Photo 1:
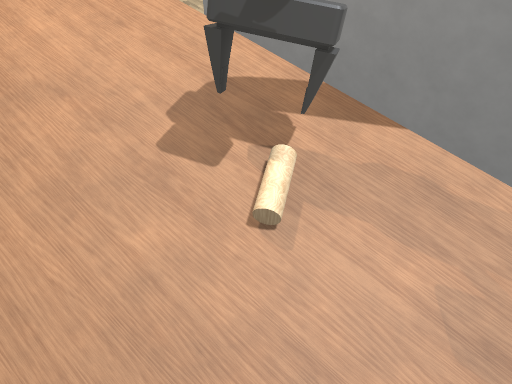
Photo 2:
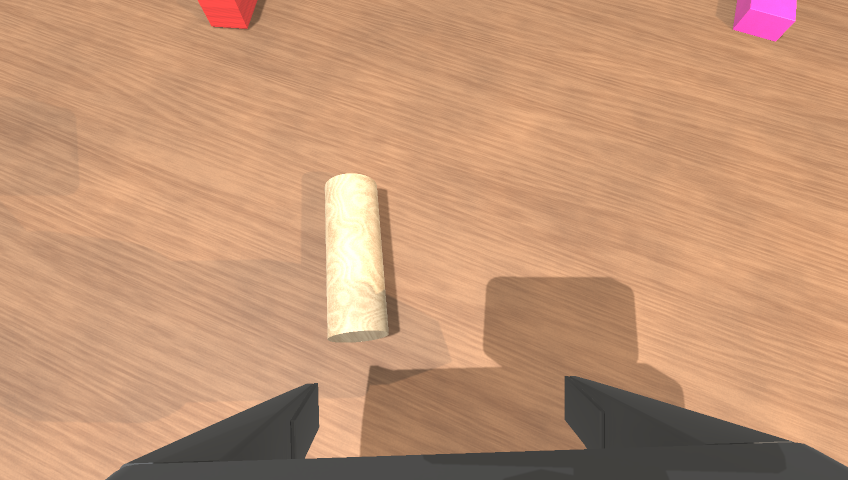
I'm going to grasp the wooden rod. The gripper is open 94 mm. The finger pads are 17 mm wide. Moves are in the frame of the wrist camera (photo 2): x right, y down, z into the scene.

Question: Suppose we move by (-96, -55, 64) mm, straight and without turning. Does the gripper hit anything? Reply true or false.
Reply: true

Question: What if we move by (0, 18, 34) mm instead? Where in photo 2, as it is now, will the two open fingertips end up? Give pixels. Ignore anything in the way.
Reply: (338, 412) and (538, 406)
